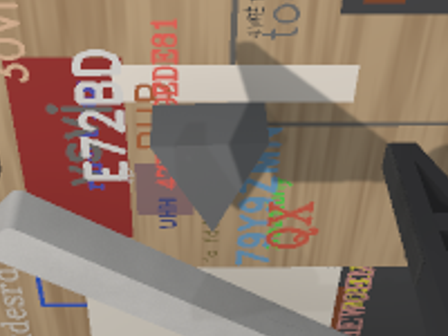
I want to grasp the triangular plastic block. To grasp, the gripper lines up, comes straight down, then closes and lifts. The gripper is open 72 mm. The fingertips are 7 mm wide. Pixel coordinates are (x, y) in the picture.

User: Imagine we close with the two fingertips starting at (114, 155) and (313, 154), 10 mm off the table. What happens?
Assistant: It's held firmly, and lifts cleanly.
